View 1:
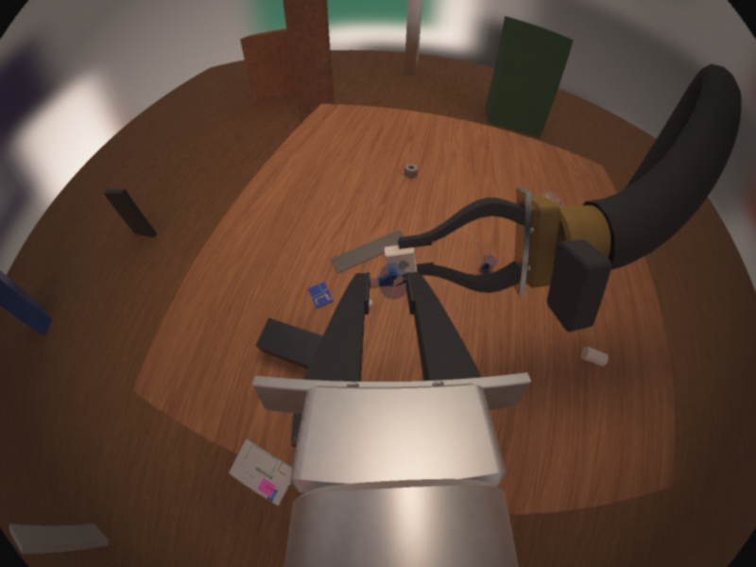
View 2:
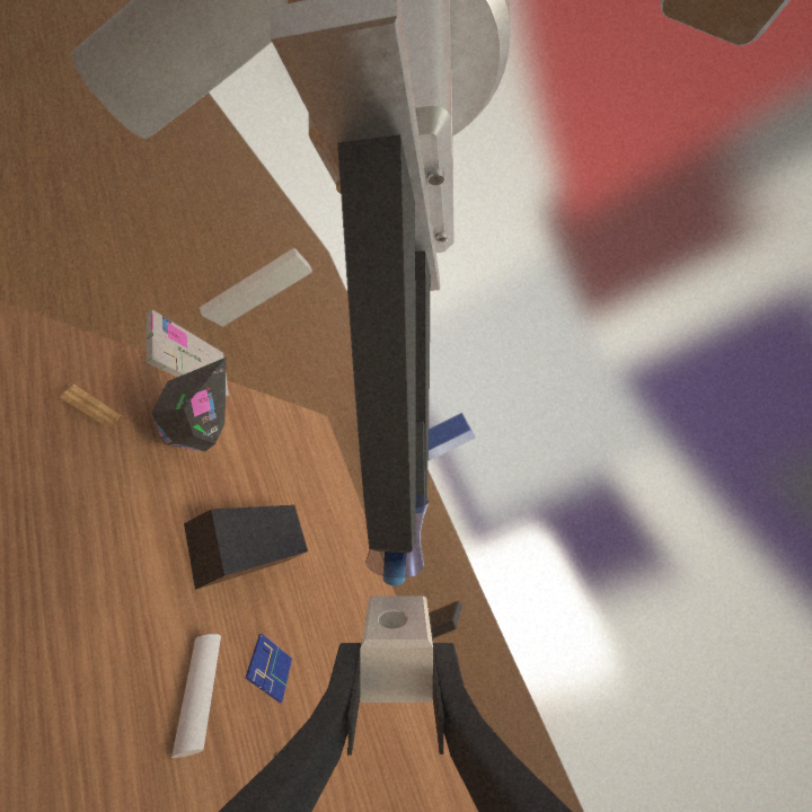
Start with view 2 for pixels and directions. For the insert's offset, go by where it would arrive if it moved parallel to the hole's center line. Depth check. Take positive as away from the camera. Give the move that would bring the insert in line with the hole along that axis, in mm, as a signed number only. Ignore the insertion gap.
-9
